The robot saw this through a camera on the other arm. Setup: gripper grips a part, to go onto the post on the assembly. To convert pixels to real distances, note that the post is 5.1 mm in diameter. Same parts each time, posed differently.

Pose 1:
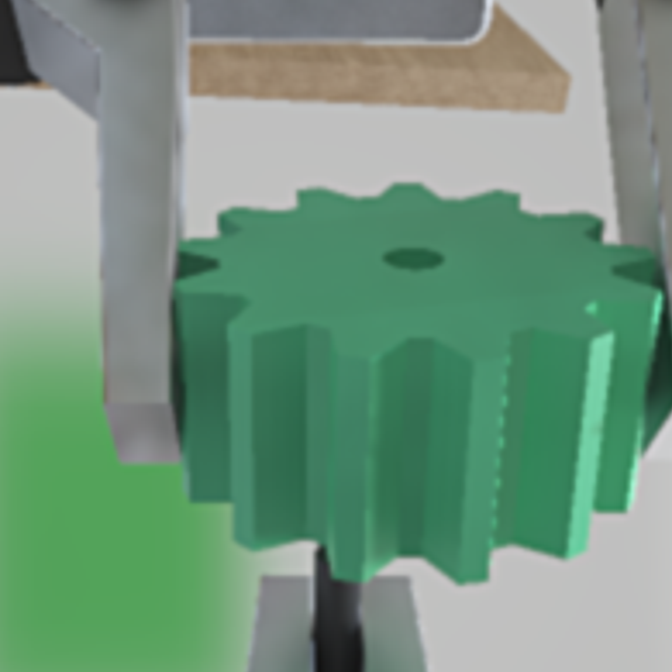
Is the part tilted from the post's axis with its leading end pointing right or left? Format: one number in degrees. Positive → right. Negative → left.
0
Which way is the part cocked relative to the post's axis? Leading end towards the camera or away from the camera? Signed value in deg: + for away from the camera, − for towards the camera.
0
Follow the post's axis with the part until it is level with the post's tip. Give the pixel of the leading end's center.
x=400, y=553

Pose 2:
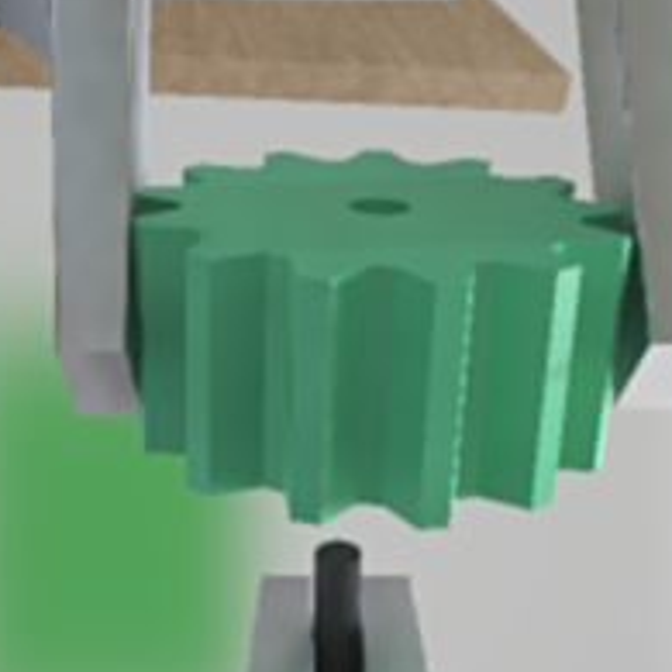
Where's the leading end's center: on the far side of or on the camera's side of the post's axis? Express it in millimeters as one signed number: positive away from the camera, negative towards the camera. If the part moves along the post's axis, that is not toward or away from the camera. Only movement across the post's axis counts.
-1.5
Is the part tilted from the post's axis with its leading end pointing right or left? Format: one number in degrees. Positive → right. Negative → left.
-1
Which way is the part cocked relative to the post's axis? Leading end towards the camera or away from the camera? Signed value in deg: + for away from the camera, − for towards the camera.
-4
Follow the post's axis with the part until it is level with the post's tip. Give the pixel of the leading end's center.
x=363, y=561

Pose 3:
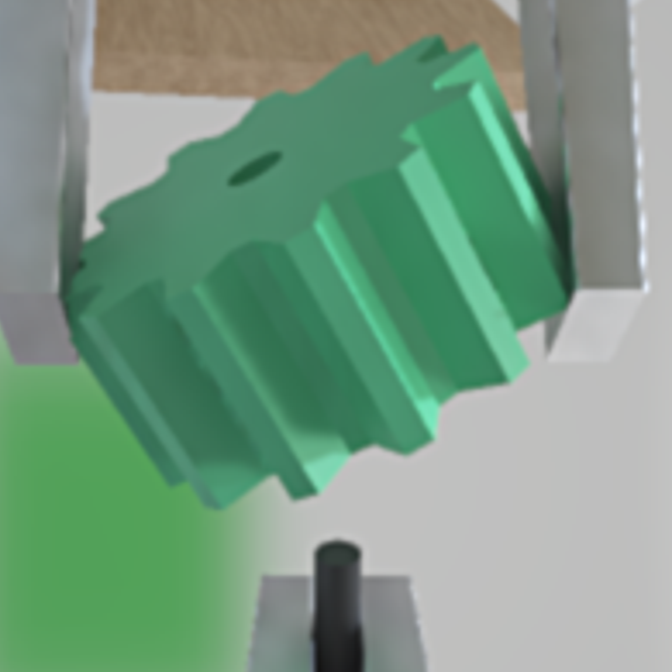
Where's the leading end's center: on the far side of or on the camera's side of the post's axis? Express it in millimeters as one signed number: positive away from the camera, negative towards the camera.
1.5
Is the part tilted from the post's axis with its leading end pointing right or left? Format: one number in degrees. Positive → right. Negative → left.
28
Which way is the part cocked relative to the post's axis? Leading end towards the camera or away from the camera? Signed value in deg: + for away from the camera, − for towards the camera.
2
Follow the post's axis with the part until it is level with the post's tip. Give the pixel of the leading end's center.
x=355, y=545

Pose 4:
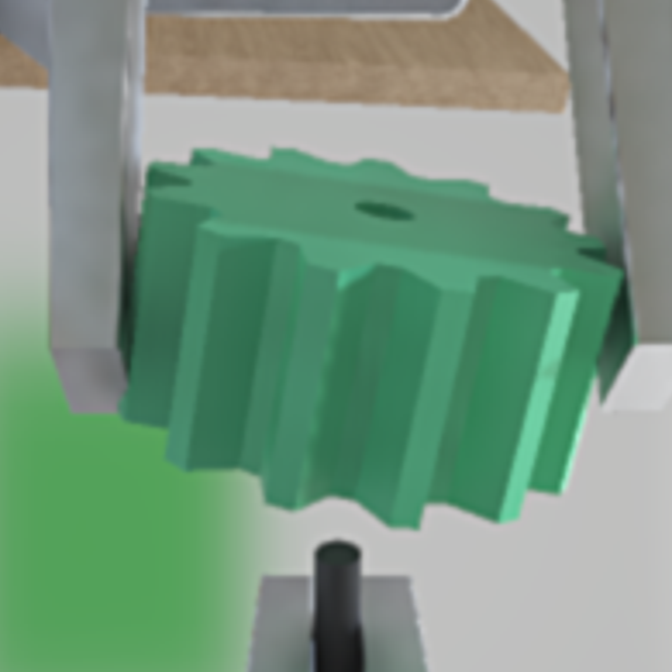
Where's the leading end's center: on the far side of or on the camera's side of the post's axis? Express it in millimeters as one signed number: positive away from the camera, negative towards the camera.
0.2
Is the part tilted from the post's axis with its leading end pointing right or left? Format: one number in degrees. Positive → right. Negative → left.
-9
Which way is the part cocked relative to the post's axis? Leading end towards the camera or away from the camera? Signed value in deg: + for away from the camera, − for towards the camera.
-5
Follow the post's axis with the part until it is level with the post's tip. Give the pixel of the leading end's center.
x=339, y=551

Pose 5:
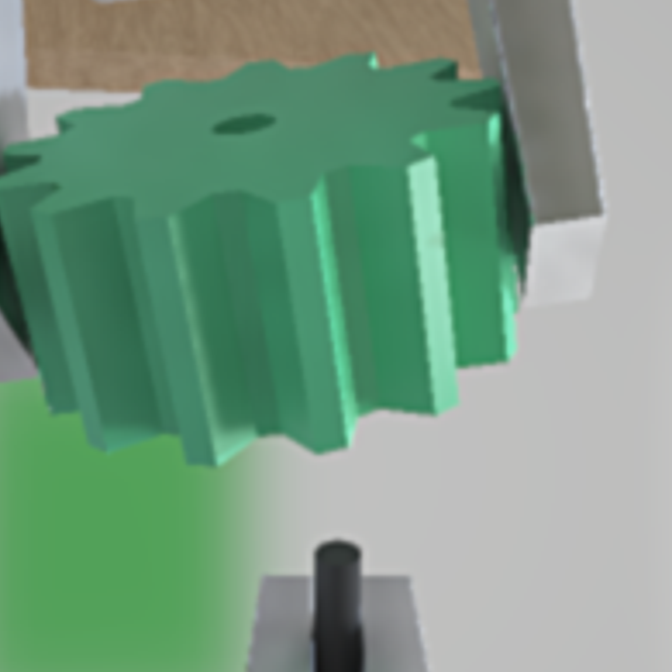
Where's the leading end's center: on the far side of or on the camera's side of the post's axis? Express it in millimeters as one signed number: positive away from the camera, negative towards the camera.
-1.8
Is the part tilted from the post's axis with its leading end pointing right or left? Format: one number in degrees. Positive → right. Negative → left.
9
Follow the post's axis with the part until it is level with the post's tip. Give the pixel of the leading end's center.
x=281, y=561

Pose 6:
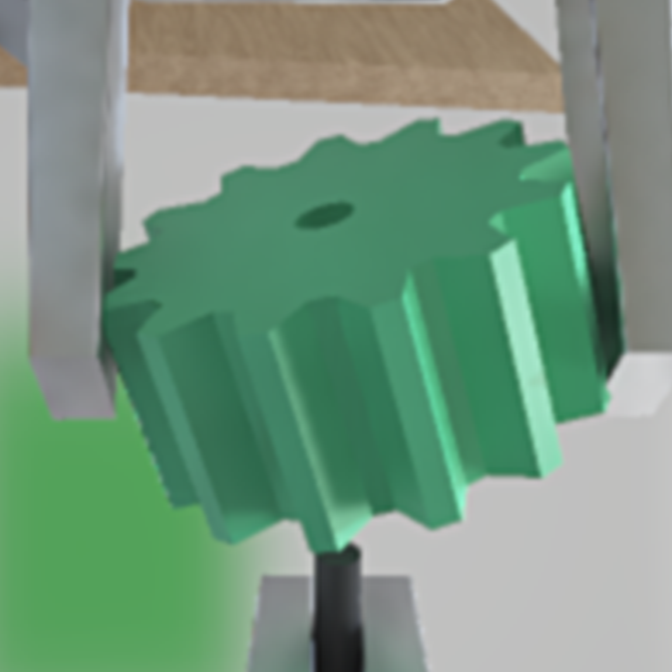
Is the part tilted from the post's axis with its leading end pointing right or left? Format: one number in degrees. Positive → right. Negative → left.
16
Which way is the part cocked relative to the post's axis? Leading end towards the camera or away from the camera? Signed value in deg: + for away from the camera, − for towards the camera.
2
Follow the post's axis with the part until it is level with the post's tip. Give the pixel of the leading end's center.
x=376, y=552

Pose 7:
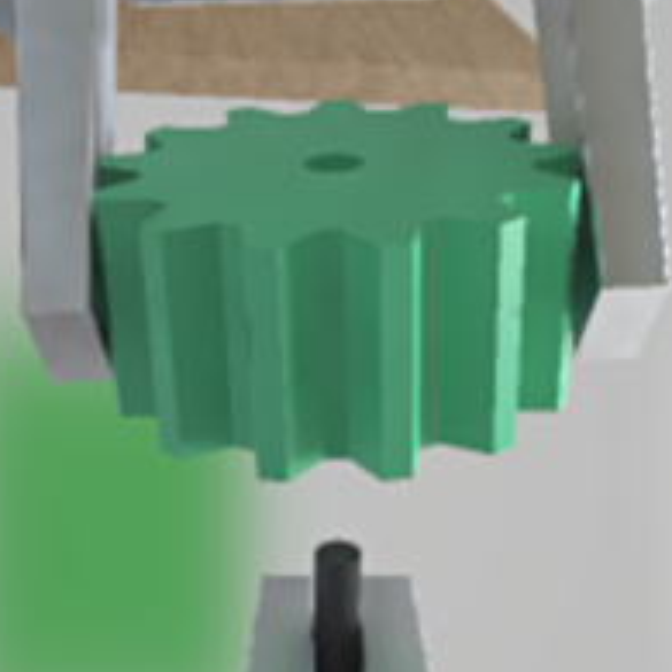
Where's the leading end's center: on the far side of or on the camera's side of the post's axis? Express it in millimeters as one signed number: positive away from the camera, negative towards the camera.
4.0
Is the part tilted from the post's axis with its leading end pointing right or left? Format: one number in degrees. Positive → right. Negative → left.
2
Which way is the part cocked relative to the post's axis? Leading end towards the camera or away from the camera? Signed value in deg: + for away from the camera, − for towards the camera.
0
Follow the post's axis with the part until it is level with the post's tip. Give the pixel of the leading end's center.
x=335, y=532

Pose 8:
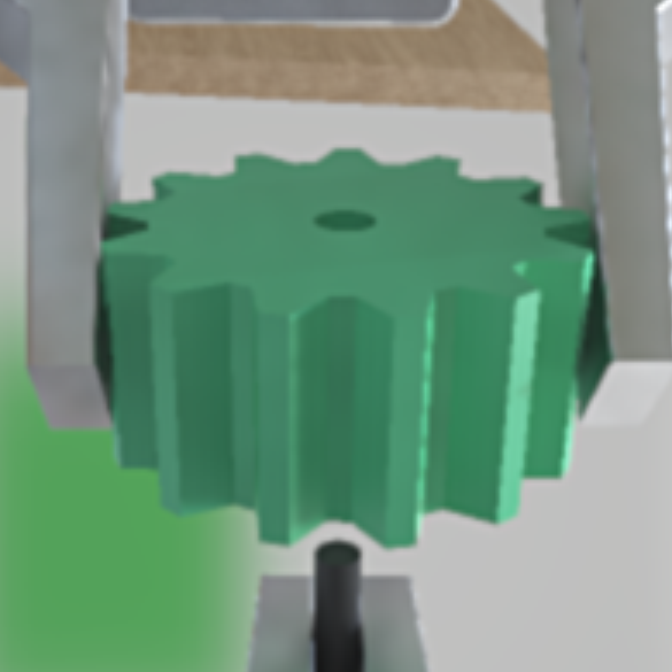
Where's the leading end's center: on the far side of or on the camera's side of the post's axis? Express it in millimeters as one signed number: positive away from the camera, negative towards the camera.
0.0
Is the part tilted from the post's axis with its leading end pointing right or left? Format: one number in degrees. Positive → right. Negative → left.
0
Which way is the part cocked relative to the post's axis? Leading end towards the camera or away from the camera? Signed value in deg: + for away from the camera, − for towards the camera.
0
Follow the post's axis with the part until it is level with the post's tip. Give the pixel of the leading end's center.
x=338, y=552
